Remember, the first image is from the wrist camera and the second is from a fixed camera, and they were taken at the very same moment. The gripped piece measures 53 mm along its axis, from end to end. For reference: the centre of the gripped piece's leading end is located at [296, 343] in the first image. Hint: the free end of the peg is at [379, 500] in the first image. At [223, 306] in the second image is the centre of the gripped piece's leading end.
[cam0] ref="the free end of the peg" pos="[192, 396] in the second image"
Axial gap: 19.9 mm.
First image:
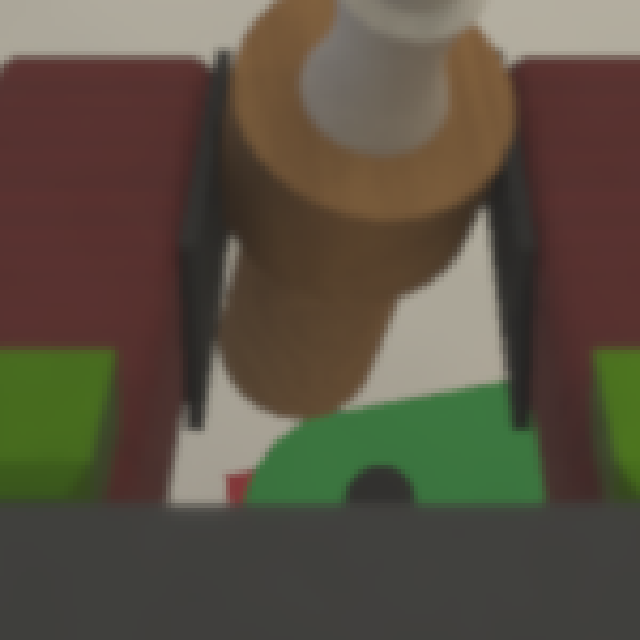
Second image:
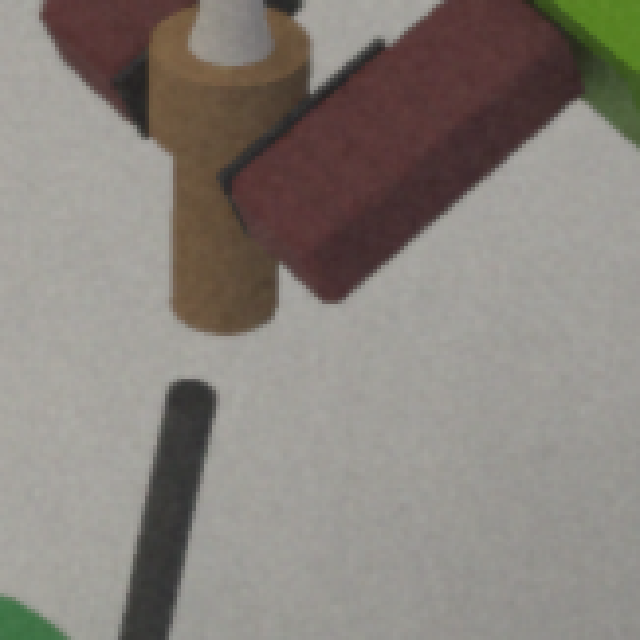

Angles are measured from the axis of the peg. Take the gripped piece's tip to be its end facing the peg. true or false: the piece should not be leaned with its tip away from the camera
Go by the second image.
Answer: false
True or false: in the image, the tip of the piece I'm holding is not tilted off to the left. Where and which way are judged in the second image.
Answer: True
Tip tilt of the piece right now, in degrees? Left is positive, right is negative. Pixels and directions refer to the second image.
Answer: -8°
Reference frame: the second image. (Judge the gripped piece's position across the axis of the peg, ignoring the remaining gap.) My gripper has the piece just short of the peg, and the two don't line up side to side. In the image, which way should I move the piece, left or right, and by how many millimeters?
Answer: Left, 1 mm
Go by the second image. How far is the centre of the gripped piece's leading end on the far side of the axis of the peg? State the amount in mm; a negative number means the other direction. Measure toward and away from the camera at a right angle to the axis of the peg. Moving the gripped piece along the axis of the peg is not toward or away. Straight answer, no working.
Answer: -5
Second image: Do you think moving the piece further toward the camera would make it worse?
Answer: Yes
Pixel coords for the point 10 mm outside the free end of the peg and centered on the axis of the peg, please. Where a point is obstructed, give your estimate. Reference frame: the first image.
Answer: [371, 442]
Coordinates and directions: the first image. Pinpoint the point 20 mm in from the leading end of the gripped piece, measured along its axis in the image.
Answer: [340, 199]
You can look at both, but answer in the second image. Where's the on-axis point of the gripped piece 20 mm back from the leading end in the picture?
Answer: [228, 146]
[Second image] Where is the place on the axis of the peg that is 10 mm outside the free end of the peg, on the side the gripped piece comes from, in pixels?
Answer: [205, 333]
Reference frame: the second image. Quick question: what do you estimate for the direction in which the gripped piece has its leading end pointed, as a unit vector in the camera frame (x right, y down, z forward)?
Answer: [0.00, 0.84, 0.55]
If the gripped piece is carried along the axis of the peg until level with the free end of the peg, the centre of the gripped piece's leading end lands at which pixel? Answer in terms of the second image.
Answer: [197, 434]
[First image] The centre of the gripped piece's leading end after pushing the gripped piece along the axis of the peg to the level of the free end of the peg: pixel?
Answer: [320, 465]
